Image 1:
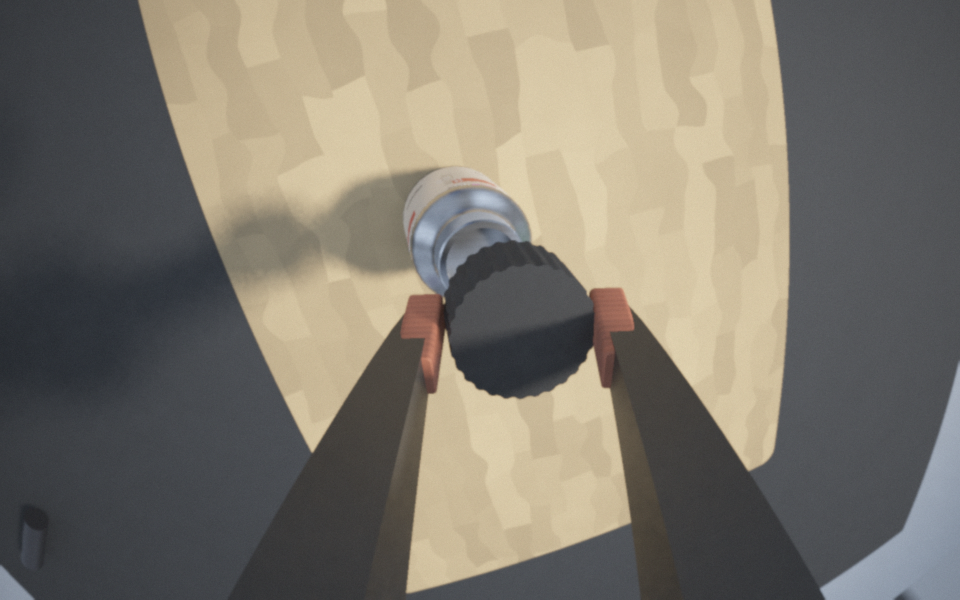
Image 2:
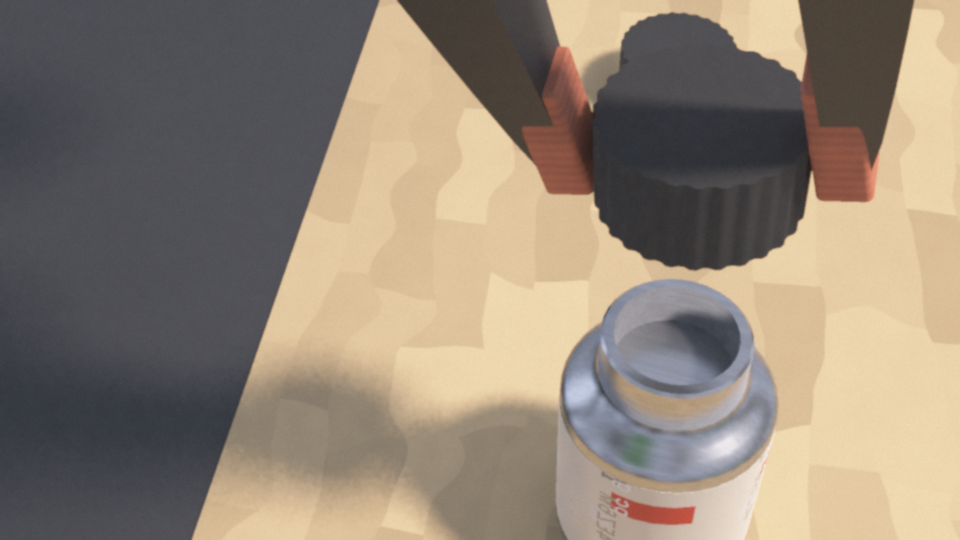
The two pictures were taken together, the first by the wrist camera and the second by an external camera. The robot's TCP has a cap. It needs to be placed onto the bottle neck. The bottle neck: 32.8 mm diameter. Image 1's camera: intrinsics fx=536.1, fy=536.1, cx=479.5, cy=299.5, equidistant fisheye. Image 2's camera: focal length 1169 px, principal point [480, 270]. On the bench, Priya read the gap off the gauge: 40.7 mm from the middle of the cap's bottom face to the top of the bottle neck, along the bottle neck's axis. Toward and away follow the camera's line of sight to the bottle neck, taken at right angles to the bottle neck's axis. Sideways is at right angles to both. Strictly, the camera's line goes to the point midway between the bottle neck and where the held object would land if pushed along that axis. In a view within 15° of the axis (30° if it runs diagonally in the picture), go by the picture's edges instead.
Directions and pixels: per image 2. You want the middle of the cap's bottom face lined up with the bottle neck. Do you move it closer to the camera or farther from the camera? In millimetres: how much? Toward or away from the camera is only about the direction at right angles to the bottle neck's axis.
1 mm closer
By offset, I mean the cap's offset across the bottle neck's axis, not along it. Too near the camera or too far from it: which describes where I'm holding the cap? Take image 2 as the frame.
Too far from it.
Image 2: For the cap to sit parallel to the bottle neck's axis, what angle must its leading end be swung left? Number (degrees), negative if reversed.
3
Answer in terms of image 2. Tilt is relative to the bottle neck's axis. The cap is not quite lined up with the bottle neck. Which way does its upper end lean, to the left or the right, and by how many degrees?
To the left, 3°
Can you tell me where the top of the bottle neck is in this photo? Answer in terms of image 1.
[483, 263]
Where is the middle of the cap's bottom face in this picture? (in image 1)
[510, 304]
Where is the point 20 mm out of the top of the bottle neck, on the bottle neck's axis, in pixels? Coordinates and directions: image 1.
[495, 283]
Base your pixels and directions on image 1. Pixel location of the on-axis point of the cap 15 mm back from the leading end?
[520, 327]
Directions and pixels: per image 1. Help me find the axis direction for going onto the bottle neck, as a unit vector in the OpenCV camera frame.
[-0.19, -0.39, 0.90]
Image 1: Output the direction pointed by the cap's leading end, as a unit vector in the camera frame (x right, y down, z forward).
[-0.14, -0.40, 0.91]
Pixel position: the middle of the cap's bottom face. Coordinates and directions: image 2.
[698, 193]
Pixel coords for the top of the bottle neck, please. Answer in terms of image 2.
[677, 334]
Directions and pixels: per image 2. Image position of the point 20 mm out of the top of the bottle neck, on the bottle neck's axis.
[686, 272]
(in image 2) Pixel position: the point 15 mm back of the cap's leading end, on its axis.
[702, 133]
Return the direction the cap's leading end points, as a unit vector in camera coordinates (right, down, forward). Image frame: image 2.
[0.08, 0.67, 0.73]
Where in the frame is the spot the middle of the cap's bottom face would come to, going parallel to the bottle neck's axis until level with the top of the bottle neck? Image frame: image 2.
[678, 329]
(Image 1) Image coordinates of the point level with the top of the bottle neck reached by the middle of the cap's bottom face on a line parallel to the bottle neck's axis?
[482, 259]
